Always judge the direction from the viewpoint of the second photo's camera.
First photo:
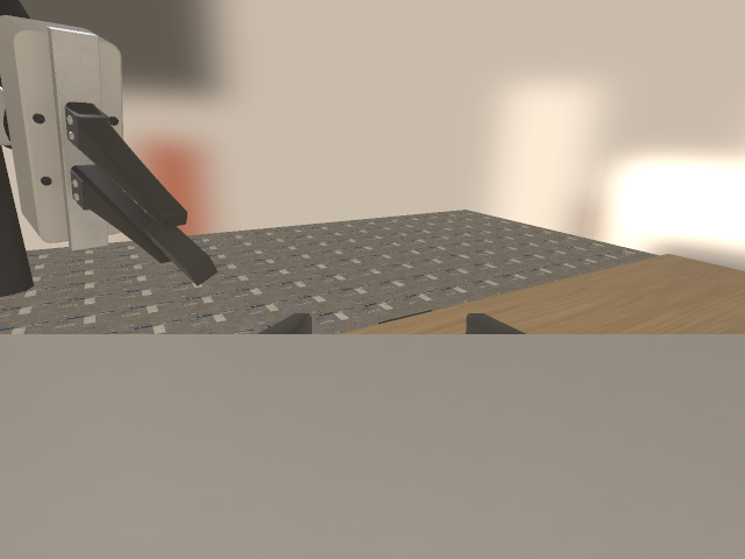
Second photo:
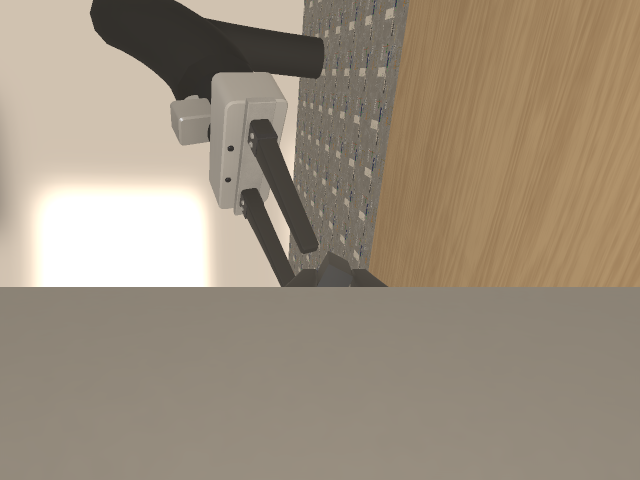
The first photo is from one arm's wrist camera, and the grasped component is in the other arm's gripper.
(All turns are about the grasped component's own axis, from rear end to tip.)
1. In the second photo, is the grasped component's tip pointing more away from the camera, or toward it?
away
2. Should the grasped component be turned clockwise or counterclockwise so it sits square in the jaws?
counterclockwise
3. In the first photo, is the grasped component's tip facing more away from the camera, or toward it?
toward
